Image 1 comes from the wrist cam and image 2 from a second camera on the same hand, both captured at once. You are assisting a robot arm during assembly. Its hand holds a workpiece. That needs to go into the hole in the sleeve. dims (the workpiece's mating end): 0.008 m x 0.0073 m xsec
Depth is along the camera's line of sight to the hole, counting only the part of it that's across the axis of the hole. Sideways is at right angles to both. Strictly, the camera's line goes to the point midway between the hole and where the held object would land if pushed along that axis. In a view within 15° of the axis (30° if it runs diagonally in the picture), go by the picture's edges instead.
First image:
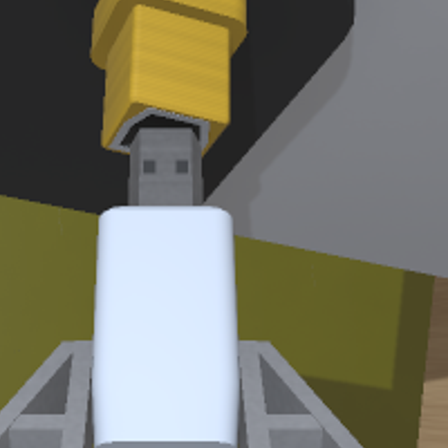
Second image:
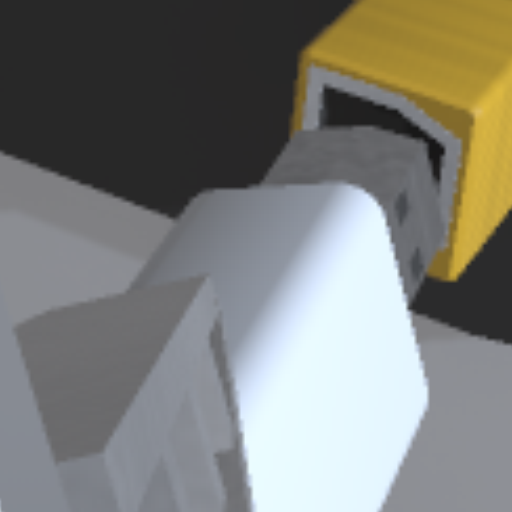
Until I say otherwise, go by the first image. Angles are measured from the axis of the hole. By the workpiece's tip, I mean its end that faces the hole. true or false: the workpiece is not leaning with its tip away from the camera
false

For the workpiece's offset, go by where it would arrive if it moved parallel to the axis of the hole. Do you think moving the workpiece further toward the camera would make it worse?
Yes

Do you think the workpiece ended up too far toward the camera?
Yes

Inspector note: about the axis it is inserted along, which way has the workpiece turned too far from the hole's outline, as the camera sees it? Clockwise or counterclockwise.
counterclockwise
